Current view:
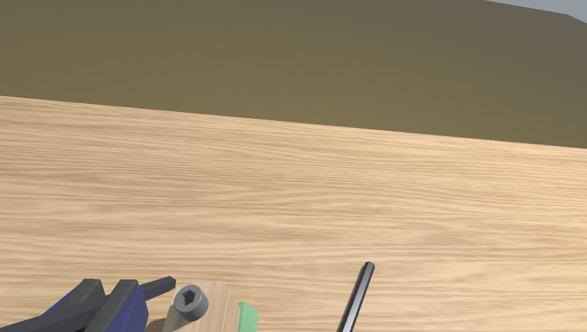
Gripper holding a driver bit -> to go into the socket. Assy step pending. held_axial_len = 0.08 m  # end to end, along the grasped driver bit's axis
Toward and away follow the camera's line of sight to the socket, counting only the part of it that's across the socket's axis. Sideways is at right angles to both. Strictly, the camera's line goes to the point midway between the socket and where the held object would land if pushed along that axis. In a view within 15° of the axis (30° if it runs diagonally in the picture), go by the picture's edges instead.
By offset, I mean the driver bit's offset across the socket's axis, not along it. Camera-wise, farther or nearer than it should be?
Farther

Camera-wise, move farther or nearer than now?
Nearer
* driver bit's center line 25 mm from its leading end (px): (141, 293)
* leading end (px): (169, 283)

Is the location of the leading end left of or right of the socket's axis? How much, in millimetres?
2 mm left

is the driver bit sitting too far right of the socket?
no
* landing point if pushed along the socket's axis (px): (174, 289)
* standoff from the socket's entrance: 5 mm

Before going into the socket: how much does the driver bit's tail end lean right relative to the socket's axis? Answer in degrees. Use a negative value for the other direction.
-20

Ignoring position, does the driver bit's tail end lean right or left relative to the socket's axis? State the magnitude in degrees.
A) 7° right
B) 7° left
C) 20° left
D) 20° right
C

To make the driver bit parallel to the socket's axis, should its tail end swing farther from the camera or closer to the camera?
farther
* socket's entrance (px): (187, 297)
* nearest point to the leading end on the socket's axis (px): (182, 291)
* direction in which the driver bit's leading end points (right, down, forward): [0.03, 0.20, 0.98]
